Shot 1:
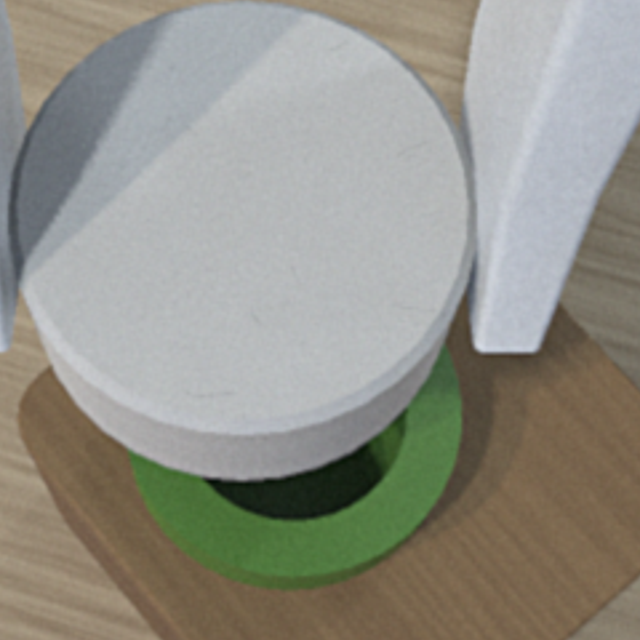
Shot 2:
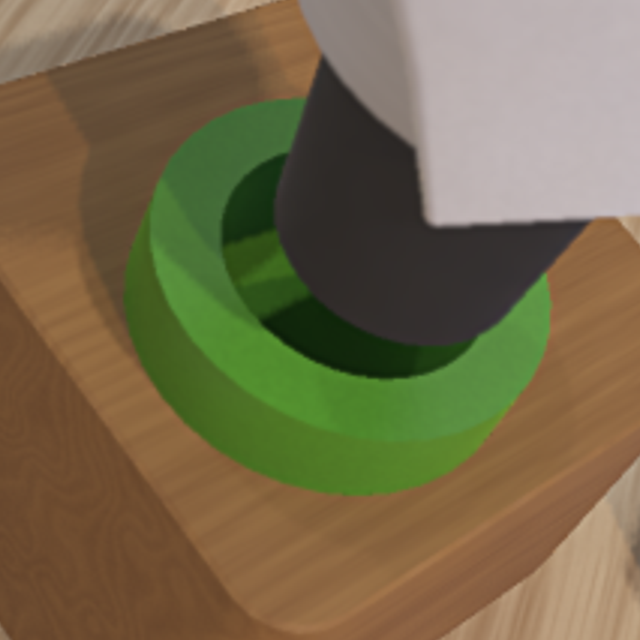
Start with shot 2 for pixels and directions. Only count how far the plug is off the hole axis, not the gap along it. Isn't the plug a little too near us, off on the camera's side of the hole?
Yes

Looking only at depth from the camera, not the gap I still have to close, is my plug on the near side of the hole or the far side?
It's on the near side.
